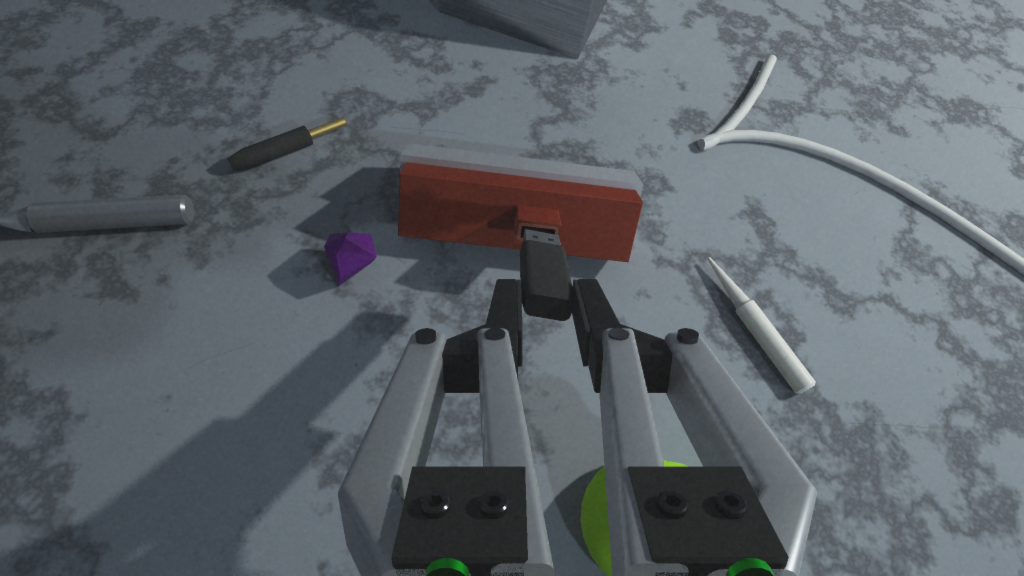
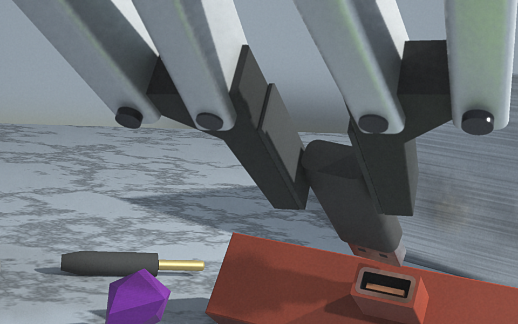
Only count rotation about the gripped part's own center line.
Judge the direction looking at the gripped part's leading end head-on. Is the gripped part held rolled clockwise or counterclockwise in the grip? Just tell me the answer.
Counterclockwise
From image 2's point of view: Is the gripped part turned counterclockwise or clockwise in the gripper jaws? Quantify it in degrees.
Clockwise, 11°
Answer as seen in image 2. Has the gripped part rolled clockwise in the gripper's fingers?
Yes
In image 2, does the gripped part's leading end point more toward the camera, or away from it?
Away
